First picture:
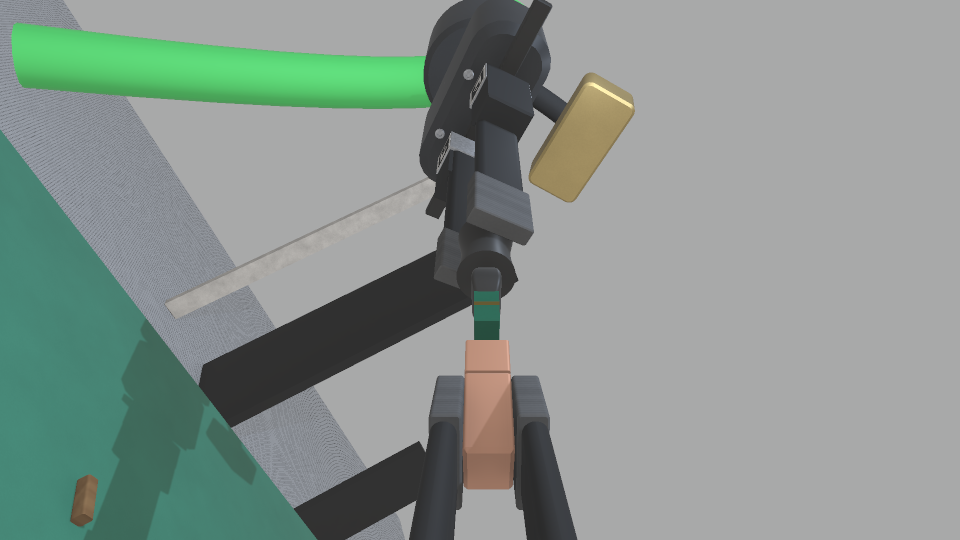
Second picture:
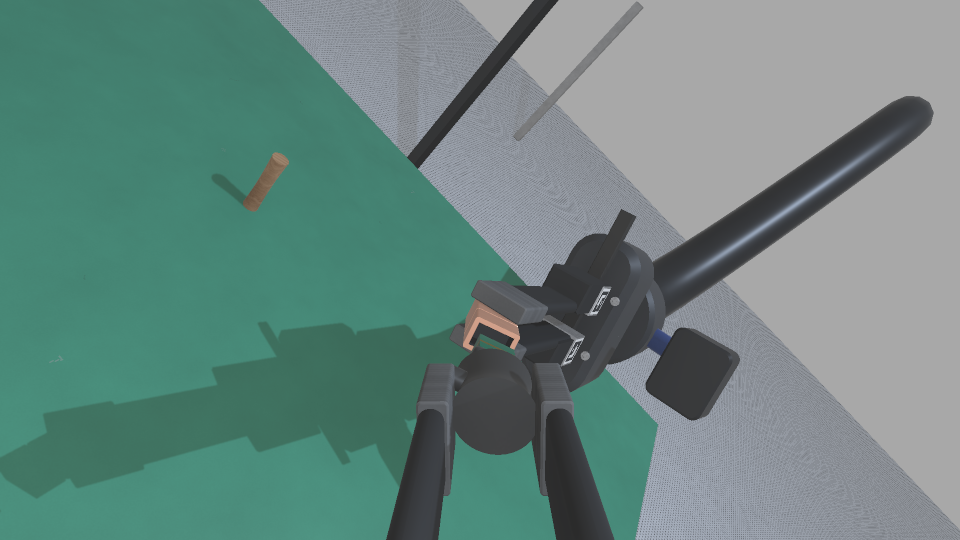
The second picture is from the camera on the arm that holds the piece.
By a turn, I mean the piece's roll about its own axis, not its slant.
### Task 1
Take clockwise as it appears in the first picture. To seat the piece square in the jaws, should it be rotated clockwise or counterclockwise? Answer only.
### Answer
Clockwise
